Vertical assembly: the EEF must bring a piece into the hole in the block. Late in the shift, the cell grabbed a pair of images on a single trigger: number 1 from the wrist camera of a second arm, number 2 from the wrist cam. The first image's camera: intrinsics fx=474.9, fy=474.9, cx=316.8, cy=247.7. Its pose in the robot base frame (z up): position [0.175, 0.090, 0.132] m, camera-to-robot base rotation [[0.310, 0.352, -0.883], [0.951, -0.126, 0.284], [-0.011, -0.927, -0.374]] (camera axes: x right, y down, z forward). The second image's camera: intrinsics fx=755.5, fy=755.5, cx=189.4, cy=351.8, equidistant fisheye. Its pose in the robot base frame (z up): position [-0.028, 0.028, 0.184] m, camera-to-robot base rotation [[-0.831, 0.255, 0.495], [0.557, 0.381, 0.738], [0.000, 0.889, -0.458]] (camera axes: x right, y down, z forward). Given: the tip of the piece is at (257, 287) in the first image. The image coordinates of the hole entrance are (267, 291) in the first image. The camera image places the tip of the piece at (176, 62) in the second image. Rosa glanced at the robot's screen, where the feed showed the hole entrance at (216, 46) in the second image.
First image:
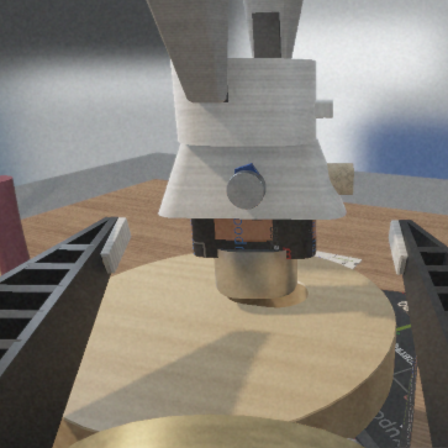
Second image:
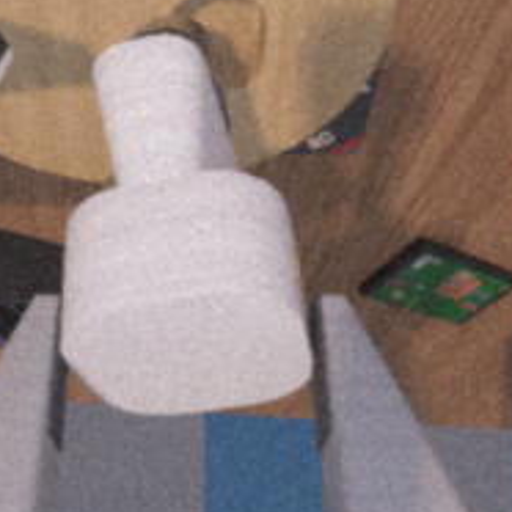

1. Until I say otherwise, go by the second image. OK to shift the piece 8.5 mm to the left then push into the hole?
No. That move goes the wrong way. Swing the piece's rear end 3 degrees to the left, pivoting on its tip. Turn it 14 degrees clockwise, as seen from its rear end. Shift the piece 8.5 mm to the right. Then push it straight in.
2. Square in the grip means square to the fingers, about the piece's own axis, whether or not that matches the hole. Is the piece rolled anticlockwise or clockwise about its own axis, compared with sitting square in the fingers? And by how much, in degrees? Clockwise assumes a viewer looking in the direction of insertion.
14 degrees anticlockwise
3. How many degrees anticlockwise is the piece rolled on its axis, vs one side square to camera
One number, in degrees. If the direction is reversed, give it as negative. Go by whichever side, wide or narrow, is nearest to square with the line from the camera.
+13
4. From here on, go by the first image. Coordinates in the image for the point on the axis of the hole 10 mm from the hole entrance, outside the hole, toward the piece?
(266, 265)
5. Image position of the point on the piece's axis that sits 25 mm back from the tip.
(253, 214)
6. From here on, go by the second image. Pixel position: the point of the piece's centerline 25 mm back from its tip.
(181, 148)
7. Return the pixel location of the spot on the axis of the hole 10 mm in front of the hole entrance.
(217, 76)
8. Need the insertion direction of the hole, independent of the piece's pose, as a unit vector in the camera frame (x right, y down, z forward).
[0.00, -0.89, 0.46]
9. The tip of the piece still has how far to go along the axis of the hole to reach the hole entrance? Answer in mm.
5.6 mm
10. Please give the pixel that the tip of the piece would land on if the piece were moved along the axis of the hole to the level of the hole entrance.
(177, 45)
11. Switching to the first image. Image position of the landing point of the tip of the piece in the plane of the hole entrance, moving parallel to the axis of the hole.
(258, 302)
